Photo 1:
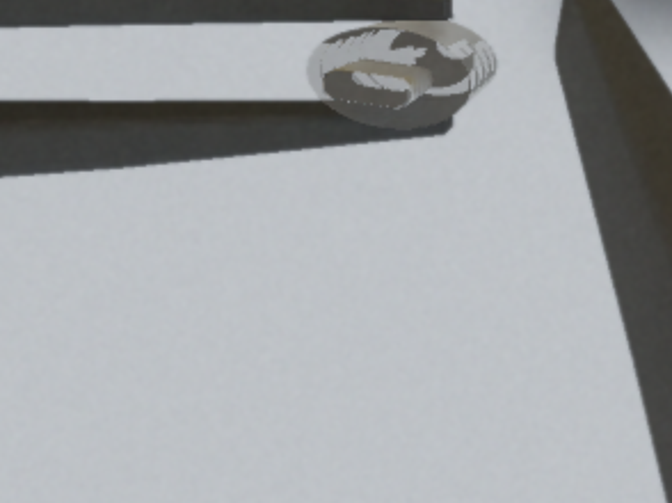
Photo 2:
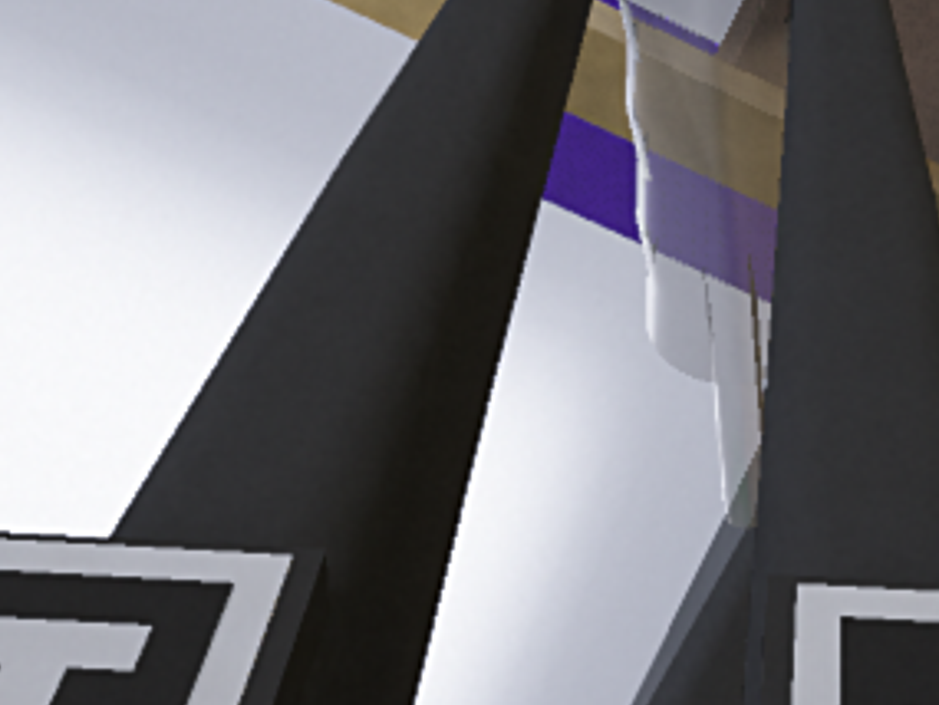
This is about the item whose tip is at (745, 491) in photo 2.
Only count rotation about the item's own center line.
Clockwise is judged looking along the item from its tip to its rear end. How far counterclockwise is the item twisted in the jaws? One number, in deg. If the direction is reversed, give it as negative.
-7
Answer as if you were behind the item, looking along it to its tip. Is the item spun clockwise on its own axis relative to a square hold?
No
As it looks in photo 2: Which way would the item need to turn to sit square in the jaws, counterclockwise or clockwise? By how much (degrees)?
7 deg clockwise
